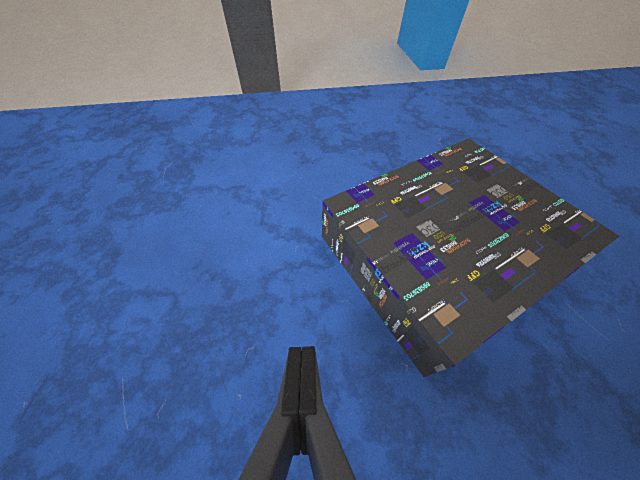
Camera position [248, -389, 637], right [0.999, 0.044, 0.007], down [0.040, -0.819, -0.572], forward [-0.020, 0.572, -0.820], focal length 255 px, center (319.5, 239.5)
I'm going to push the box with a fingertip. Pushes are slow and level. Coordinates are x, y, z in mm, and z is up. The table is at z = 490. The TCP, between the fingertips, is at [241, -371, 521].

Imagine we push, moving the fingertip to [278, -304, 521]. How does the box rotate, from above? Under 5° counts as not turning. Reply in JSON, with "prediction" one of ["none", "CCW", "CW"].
{"prediction": "CW"}

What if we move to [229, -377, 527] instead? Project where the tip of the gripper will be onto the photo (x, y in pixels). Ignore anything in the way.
[270, 377]

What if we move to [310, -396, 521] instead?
[493, 452]

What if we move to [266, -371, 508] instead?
[358, 371]

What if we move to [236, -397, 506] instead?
[286, 441]

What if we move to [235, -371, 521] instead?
[288, 363]
